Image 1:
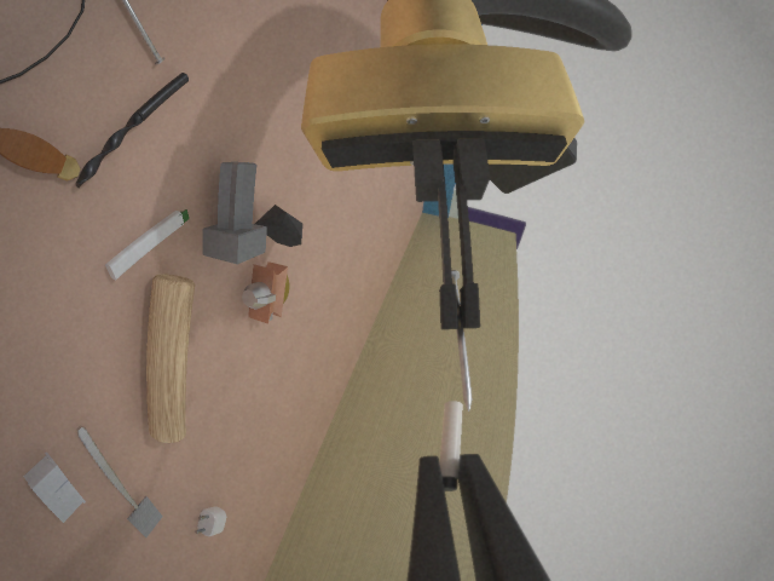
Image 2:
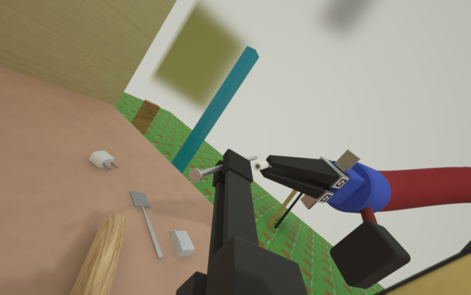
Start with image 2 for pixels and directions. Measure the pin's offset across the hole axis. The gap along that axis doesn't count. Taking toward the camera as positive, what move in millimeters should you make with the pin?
-2.1 mm
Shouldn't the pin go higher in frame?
No
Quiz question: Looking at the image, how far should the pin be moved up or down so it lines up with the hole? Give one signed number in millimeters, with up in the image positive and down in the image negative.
-7.8 mm
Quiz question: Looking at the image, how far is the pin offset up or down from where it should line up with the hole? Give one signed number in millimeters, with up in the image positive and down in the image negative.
+7.8 mm
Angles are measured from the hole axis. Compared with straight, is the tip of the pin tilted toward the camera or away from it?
The tip is tilted 5.4° toward the camera.
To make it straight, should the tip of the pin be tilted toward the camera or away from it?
The tip should be tilted 5.4° away from the camera.
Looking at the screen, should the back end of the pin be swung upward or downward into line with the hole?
upward
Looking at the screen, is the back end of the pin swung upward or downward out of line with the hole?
downward
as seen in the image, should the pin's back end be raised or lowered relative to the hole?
it should be raised.
